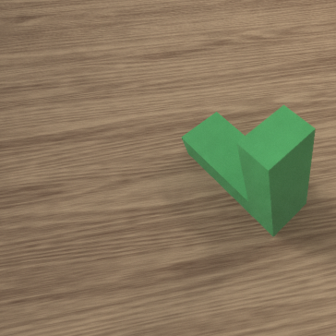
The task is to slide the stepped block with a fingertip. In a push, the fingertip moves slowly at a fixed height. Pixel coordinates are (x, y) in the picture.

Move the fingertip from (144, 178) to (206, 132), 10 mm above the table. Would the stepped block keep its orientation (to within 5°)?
No.

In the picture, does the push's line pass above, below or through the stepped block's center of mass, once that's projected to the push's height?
Above it

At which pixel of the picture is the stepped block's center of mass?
(255, 169)

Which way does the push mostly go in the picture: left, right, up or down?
right
